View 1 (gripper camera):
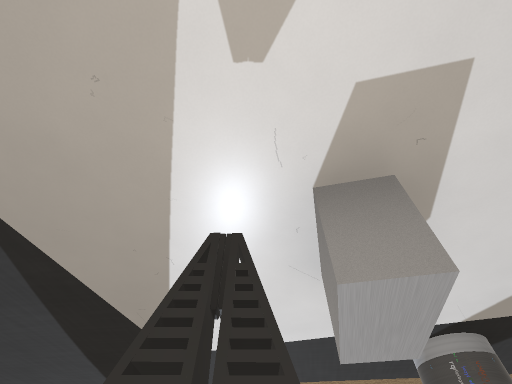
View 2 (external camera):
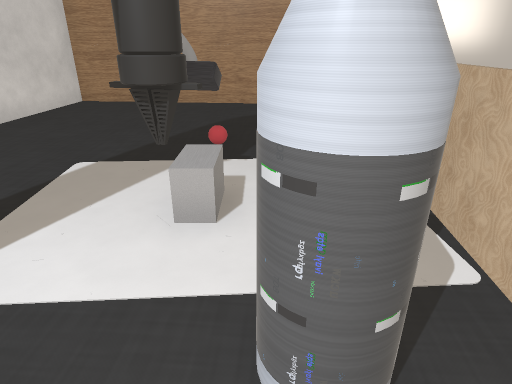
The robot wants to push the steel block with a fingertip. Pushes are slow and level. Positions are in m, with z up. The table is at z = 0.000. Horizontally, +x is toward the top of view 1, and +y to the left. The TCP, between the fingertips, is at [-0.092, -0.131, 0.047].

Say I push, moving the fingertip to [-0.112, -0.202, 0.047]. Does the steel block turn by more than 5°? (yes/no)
yes
